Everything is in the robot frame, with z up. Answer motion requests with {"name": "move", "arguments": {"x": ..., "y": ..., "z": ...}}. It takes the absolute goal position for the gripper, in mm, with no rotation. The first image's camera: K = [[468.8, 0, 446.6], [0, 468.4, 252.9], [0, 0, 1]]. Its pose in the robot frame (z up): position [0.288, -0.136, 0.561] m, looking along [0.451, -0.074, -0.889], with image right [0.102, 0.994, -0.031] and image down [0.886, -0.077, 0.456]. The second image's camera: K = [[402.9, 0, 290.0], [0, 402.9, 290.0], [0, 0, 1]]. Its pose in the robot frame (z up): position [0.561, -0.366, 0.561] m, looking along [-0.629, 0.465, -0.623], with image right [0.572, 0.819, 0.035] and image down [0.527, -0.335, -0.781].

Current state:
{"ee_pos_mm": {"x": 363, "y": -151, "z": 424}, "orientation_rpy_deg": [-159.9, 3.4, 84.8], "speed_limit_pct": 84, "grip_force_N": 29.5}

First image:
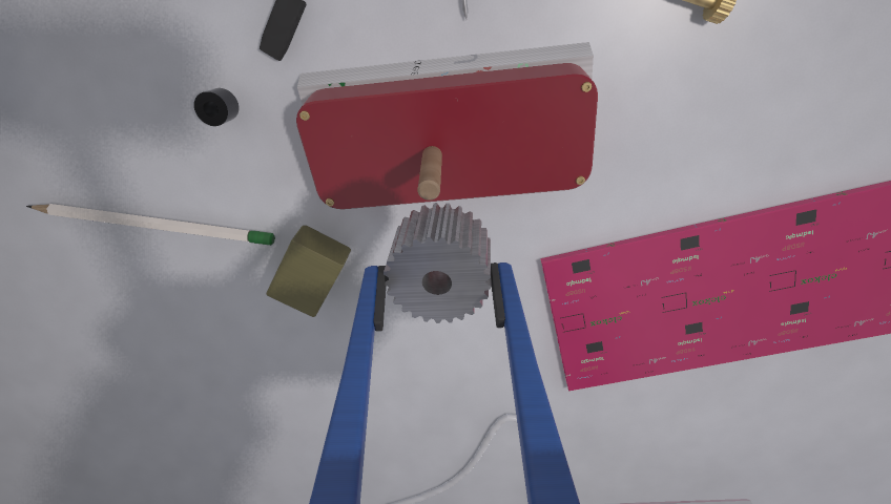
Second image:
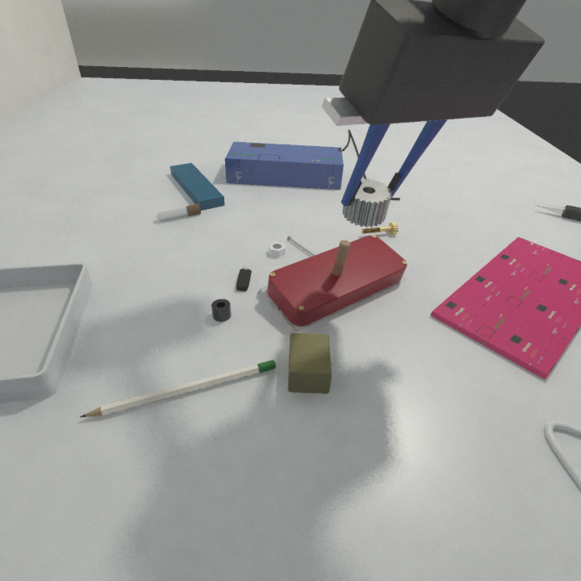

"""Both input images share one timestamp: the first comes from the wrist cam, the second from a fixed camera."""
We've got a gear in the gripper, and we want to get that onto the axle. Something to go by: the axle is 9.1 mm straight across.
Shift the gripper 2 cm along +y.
{"name": "move", "arguments": {"x": 363, "y": -131, "z": 424}}
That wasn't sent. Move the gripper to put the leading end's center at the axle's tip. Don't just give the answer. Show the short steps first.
Now at {"x": 363, "y": -151, "z": 424}
Move by {"x": -10, "y": -6, "z": -30}
x: 363 - 10 = 353
y: -151 - 6 = -157
z: 424 - 30 = 394
=> {"name": "move", "arguments": {"x": 353, "y": -157, "z": 394}}
